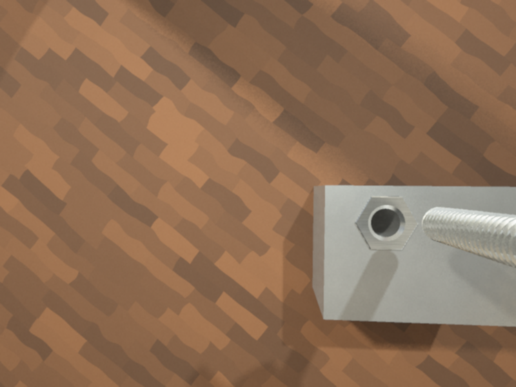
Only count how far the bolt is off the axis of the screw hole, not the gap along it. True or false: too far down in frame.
False
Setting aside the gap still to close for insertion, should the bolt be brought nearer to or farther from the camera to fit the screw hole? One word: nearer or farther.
nearer
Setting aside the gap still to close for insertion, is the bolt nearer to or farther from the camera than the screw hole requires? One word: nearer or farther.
farther
